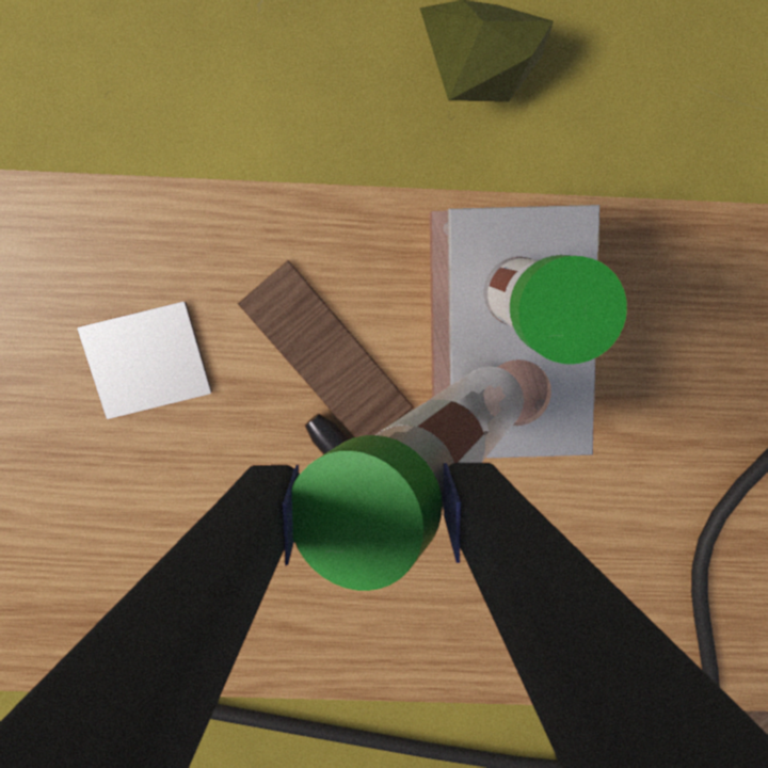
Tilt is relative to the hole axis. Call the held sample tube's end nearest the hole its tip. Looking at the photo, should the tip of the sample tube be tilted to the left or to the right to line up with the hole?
To the left.
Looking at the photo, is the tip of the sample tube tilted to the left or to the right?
To the right.
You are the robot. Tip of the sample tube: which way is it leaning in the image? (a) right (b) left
a
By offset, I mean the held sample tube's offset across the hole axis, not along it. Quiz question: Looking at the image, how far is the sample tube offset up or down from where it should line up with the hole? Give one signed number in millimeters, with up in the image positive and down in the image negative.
-0.7 mm
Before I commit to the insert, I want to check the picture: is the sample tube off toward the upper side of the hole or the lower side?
It's off toward the lower side in the picture.
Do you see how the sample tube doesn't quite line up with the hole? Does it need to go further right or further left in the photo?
It needs to go further right.
